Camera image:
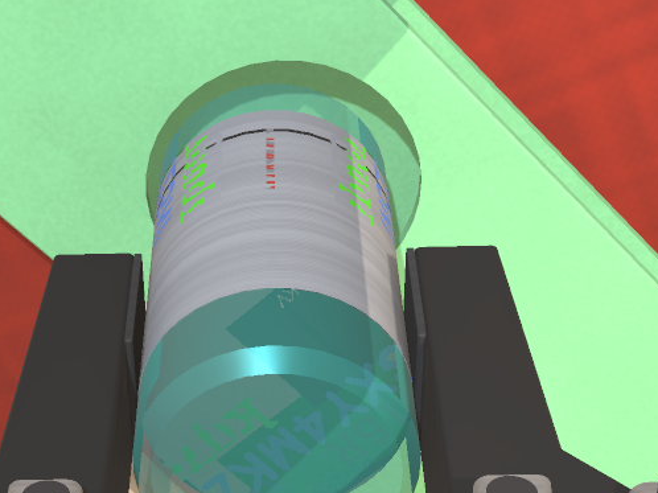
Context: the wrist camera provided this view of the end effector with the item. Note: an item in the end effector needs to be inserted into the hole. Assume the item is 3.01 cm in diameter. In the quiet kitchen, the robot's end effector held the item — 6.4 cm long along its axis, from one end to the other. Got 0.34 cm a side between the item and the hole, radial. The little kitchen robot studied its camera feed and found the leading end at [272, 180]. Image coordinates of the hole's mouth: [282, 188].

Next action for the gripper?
It's lined up and straight, so slide it straight in.
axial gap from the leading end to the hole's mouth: 0.2 mm
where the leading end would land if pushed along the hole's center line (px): [272, 180]
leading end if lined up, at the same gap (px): [282, 188]
